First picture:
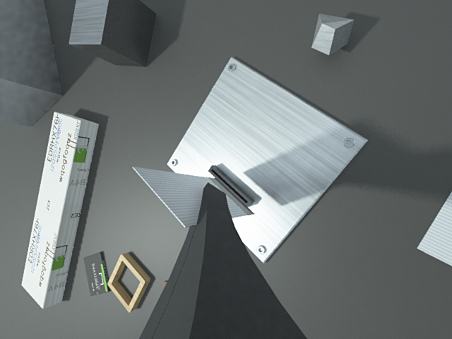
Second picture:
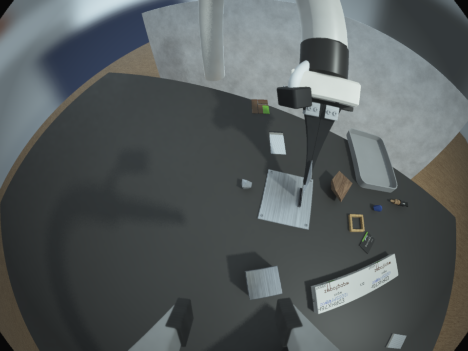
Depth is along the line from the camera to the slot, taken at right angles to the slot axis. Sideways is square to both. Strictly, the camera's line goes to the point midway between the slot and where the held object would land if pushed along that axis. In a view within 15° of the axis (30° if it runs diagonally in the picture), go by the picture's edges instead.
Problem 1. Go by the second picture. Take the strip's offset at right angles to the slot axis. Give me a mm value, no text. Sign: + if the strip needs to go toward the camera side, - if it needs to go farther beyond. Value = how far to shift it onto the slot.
7.9
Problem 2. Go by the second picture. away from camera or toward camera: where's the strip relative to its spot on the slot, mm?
away from camera, 7.9 mm
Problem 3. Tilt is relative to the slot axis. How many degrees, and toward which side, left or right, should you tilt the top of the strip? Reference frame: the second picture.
4 degrees, right
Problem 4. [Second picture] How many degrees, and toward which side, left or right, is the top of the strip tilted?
4 degrees, left
